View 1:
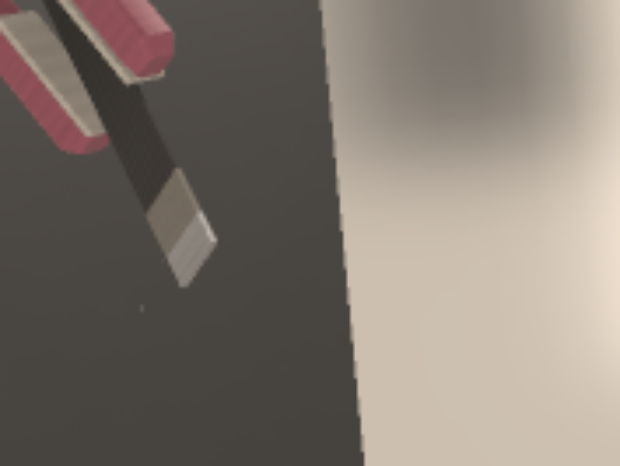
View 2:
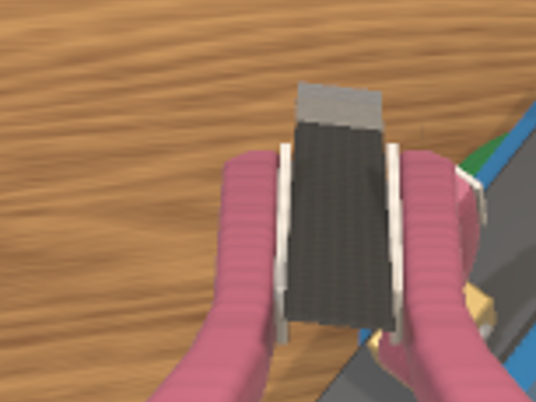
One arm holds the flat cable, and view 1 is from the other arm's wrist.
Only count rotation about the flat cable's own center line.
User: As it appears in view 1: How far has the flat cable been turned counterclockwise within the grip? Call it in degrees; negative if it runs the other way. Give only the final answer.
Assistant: +7
